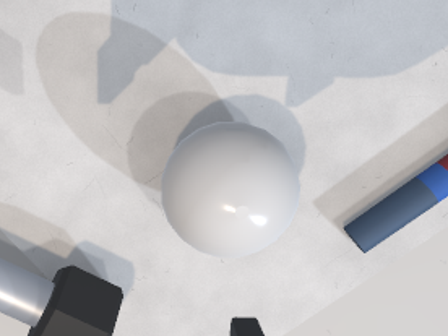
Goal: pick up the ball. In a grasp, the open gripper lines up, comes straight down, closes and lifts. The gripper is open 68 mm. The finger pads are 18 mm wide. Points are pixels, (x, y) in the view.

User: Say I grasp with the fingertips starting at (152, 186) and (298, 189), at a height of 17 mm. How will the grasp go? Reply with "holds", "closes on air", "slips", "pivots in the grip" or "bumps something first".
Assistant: holds
